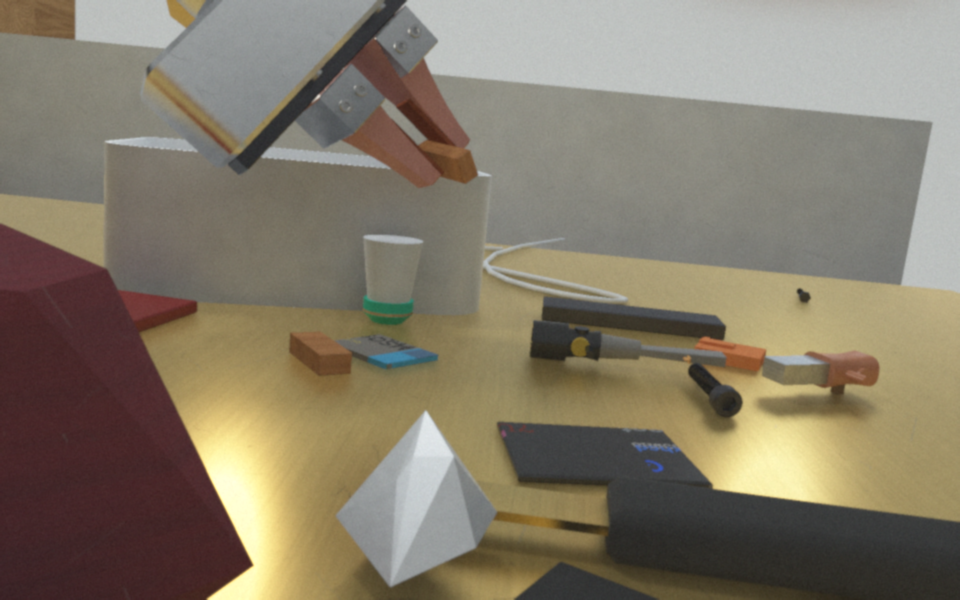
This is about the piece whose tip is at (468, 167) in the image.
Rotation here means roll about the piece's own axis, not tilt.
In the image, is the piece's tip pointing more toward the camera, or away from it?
toward
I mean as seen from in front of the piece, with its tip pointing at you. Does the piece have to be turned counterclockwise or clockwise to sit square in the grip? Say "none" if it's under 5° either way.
counterclockwise
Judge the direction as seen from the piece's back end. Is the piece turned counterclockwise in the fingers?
yes
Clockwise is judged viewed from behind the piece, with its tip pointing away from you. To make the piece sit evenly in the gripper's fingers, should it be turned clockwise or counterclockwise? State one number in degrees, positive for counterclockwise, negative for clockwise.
-16.6
